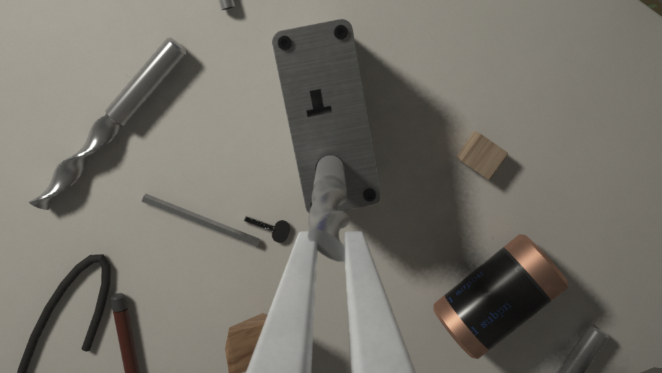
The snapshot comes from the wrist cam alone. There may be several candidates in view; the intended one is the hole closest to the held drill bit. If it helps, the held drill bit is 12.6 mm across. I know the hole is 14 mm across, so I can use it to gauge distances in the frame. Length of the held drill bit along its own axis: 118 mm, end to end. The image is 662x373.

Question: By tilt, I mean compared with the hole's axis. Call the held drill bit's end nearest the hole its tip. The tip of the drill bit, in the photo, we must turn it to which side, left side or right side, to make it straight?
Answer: left
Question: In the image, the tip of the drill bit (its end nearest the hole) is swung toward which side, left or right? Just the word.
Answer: right
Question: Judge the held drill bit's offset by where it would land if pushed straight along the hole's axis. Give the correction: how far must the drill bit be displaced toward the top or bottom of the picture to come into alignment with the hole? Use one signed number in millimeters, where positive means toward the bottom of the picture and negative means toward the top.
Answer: +1.0 mm
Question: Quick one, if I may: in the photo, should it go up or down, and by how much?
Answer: Down, 1.0 mm
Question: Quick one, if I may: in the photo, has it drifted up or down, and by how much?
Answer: Up, 1.0 mm
